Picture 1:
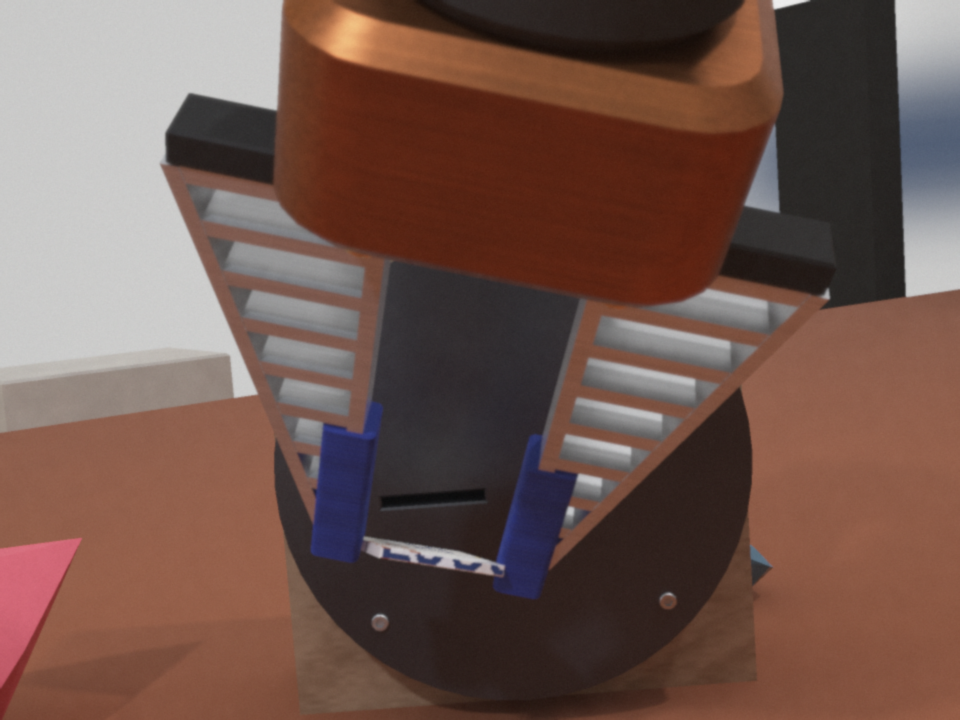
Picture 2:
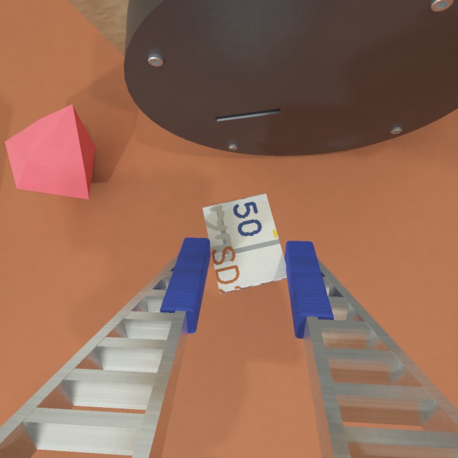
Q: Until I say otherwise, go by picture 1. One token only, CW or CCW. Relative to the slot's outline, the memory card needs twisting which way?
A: CCW
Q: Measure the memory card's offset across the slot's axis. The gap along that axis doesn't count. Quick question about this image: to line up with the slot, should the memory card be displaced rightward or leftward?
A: It should be displaced rightward.
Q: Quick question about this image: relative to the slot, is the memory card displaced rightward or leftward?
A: It's displaced leftward.
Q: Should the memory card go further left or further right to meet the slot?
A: right
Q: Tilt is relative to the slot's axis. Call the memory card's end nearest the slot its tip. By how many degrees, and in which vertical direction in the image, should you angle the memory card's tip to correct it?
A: 10° up
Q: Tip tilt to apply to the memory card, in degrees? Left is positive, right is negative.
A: -16°
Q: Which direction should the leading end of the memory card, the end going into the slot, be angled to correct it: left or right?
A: right
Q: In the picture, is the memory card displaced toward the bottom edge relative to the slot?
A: Yes
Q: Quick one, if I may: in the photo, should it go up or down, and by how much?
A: Up, 3 mm
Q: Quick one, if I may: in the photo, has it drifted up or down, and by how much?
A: Down, 3 mm
